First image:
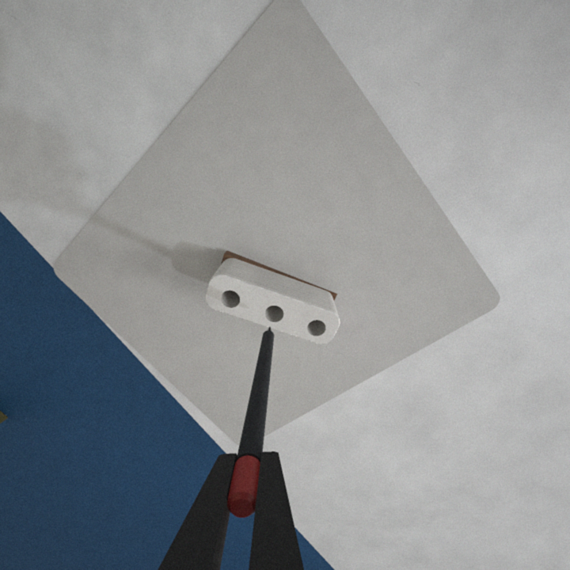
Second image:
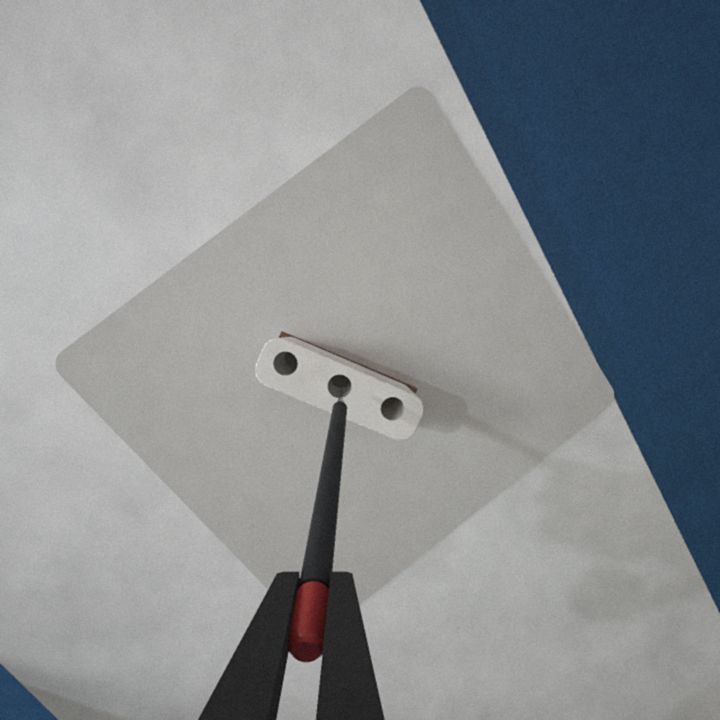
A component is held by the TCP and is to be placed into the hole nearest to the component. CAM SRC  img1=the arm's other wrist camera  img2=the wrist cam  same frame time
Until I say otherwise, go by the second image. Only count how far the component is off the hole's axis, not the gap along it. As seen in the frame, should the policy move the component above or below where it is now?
Above
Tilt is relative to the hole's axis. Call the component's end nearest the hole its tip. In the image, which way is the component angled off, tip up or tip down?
Tip up
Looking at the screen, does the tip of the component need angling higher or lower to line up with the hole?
Lower
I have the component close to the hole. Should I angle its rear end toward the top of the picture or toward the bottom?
Top
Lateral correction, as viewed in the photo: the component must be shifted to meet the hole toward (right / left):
Left
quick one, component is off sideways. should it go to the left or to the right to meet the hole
to the left
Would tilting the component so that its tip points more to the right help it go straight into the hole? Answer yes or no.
no
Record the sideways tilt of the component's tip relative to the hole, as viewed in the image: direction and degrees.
Right, 2°
